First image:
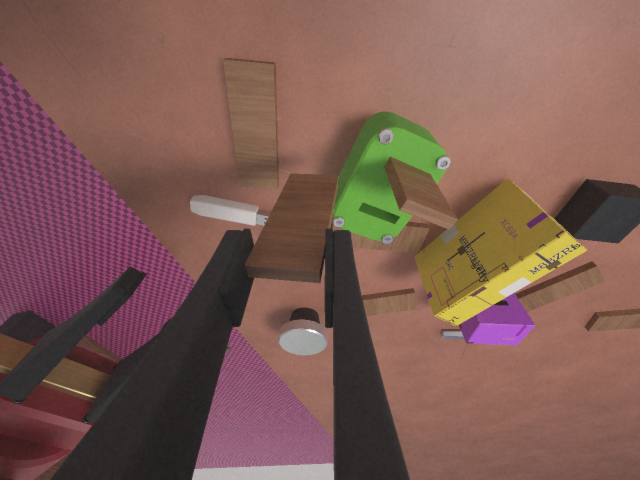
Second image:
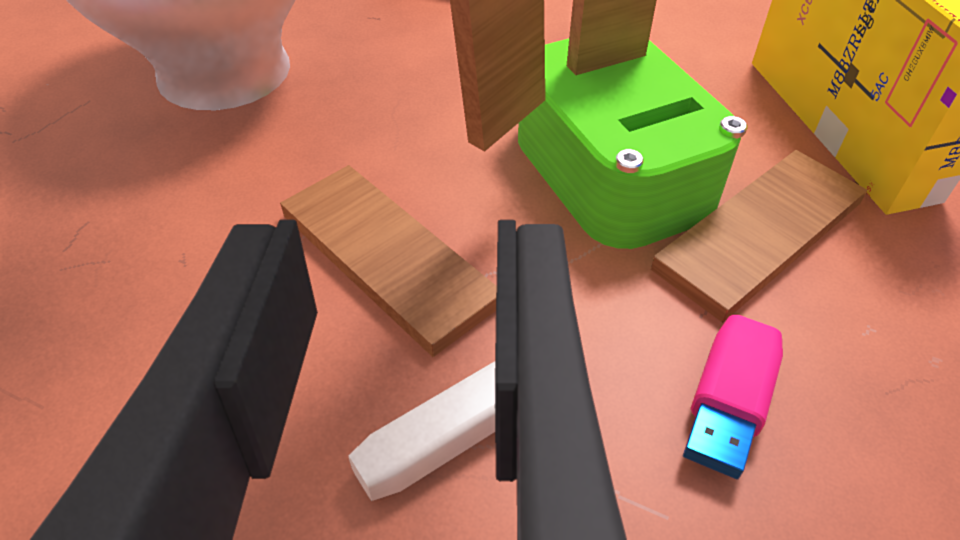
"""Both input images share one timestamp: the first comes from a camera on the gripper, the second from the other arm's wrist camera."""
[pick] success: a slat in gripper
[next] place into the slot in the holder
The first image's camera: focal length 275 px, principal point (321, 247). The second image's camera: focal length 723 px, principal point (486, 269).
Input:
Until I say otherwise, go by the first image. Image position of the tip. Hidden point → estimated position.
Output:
(314, 179)

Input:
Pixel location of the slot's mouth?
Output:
(379, 213)

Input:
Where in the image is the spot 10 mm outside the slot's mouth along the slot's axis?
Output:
(381, 224)

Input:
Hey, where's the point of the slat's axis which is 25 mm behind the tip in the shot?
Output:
(305, 206)

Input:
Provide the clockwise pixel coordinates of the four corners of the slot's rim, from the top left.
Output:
(362, 202), (400, 216), (394, 224), (357, 210)

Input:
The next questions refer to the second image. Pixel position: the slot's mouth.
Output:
(661, 114)

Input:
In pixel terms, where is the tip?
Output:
(507, 121)

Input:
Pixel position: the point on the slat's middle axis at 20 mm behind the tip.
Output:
(503, 54)

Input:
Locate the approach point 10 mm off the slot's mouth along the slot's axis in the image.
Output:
(668, 81)

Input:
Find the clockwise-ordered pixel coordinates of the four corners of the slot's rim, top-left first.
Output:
(617, 119), (691, 96), (704, 108), (629, 132)

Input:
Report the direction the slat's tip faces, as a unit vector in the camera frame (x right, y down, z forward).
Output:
[0.08, 0.60, 0.80]

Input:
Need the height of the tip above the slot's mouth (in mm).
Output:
6

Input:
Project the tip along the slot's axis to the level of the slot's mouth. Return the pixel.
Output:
(507, 139)

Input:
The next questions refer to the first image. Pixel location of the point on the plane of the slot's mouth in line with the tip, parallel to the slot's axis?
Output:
(314, 174)

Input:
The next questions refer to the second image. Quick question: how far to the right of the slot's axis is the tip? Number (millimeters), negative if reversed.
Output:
-39

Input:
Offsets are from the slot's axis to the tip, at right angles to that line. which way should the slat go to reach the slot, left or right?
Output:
right

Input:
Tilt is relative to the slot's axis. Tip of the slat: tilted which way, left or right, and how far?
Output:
3.8° to the right

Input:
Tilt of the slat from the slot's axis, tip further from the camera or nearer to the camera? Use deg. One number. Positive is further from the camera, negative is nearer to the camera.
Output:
+4.6

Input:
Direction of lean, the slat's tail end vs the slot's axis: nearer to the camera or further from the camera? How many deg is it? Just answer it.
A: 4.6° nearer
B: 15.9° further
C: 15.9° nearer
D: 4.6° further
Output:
A

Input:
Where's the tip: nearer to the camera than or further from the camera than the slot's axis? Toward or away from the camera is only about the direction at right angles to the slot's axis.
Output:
nearer

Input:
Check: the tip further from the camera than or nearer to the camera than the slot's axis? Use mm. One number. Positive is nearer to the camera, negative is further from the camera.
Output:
+17

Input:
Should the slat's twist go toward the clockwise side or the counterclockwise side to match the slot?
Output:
clockwise

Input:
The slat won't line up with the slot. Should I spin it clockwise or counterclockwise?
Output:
Spin it 23.3° clockwise.
